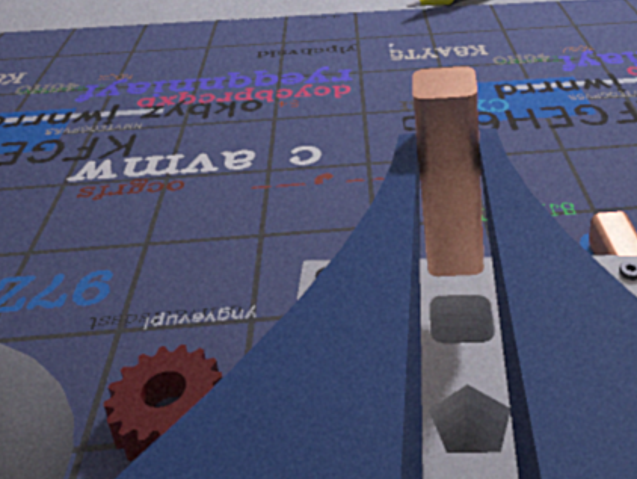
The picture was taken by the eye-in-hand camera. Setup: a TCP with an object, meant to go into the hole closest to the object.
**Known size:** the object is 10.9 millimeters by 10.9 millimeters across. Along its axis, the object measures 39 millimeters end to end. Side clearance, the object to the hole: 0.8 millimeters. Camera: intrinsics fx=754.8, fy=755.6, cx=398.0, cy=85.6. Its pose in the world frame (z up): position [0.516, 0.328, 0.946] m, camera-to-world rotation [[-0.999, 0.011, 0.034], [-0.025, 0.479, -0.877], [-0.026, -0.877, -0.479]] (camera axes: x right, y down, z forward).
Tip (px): (455, 257)
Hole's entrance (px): (461, 318)
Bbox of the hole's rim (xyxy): [428, 294, 496, 343]
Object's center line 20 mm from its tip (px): (449, 171)
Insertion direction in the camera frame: [0.03, 0.88, 0.48]
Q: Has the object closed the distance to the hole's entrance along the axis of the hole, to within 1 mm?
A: No
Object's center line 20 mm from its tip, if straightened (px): (456, 172)
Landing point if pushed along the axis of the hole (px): (454, 299)
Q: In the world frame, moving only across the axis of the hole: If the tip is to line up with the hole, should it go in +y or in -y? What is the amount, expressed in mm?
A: 5 mm +y
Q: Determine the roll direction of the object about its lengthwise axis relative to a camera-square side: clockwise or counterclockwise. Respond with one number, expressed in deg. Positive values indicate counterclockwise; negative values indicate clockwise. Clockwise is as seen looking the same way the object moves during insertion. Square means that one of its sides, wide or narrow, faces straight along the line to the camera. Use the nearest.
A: 0
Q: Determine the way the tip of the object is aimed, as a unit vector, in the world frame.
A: [-0.06, 0.02, -1.00]
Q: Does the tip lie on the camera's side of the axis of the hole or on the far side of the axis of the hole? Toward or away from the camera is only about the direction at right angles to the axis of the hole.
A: Far side
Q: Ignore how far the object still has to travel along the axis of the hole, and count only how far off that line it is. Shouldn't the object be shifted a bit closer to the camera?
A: Yes
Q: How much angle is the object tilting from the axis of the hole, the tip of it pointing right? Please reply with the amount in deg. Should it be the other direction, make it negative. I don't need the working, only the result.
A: 3
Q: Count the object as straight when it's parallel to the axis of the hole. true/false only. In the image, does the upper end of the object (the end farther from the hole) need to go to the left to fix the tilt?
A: false
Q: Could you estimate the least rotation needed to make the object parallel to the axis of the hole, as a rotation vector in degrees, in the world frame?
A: [-1, -3, 0]
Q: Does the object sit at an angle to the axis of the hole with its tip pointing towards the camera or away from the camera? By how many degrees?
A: 1 degree towards
